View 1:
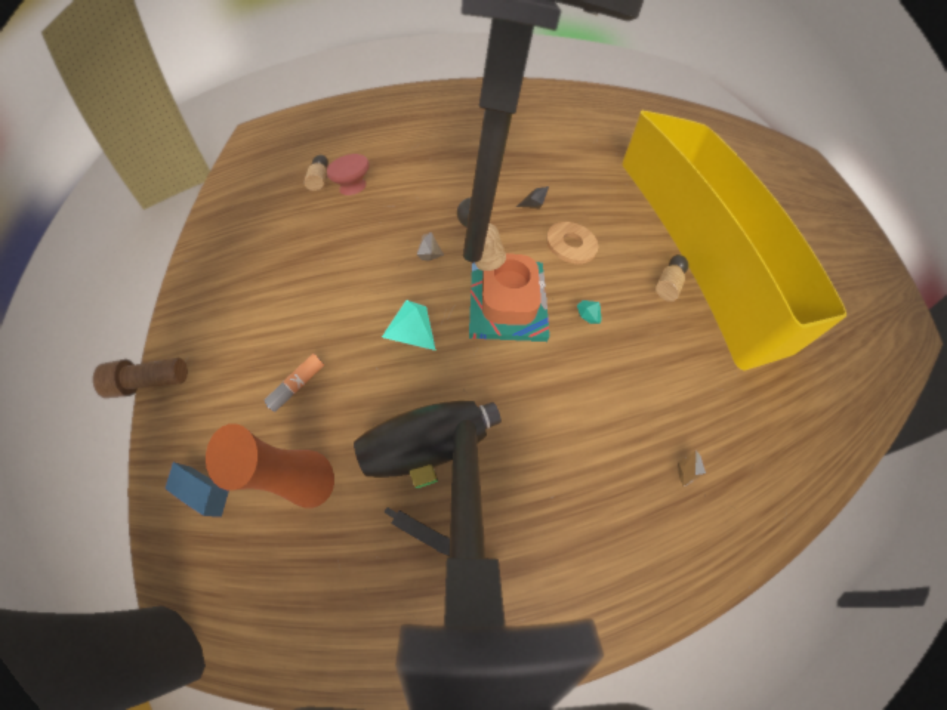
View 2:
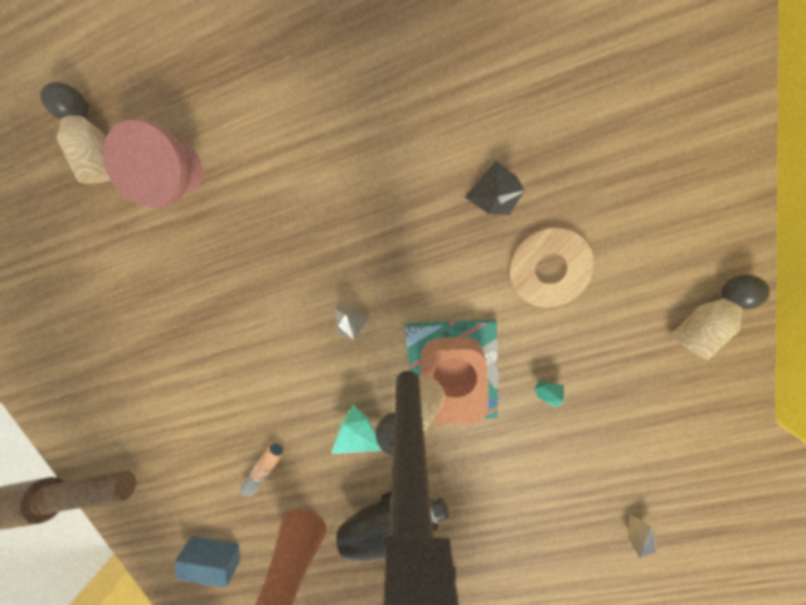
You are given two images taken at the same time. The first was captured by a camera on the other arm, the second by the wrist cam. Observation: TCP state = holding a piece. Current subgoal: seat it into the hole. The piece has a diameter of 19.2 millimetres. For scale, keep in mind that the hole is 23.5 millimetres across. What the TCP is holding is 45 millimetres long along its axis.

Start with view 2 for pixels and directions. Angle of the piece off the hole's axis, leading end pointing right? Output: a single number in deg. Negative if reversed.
19.1
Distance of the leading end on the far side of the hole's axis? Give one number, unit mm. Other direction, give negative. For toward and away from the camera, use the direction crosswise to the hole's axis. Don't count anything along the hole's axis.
0.8
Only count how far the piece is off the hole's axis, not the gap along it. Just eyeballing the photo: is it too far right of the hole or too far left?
It's too far left.
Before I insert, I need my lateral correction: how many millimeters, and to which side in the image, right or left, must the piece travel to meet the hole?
14.6 mm, right
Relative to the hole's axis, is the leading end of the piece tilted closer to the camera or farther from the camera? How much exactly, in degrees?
4.2° farther
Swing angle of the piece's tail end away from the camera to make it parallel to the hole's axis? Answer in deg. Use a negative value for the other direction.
4.2
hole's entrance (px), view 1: (512, 273)
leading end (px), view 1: (490, 259)
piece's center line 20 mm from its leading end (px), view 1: (481, 235)
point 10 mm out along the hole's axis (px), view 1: (514, 263)
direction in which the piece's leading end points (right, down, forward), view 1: [0.32, 0.51, 0.80]
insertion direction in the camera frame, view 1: [0.00, 0.45, 0.89]
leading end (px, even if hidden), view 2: (426, 393)
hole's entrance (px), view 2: (455, 378)
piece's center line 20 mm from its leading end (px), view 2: (411, 413)
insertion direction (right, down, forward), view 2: [0.09, -0.31, 0.95]
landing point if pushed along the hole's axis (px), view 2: (427, 380)
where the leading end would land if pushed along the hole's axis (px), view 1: (489, 272)
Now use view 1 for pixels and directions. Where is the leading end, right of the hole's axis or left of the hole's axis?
left
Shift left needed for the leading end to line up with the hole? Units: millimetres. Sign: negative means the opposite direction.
-14.4
